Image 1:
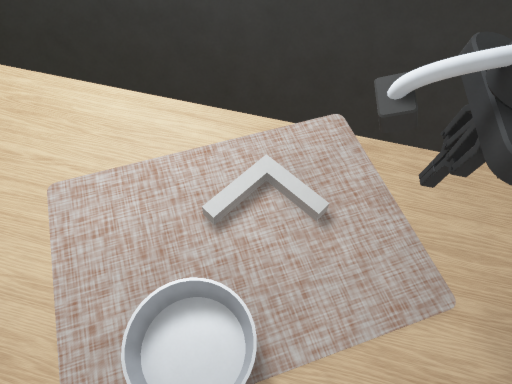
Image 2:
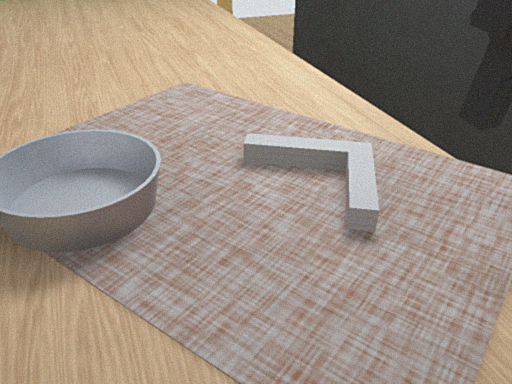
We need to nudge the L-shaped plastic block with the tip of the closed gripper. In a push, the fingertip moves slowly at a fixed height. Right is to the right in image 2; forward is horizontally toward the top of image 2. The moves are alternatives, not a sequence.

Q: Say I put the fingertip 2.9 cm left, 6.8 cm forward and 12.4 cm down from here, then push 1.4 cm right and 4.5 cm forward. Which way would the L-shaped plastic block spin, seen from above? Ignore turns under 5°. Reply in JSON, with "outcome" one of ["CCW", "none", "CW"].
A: {"outcome": "CCW"}

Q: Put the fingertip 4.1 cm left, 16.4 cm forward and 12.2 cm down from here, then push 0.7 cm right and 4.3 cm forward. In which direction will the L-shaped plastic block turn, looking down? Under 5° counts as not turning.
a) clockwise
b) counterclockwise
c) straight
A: c

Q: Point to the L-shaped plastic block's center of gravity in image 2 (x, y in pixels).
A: [328, 166]

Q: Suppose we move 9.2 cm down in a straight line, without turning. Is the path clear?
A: Yes.

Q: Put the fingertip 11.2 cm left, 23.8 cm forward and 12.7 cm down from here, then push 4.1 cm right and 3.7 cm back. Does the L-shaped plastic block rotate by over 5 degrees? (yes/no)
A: yes

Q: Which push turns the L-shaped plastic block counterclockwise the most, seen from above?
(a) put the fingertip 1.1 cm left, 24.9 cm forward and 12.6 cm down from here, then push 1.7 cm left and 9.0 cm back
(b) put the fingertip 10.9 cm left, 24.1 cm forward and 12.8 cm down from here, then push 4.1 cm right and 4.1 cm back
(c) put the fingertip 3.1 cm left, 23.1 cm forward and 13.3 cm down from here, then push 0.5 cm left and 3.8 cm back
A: (b)
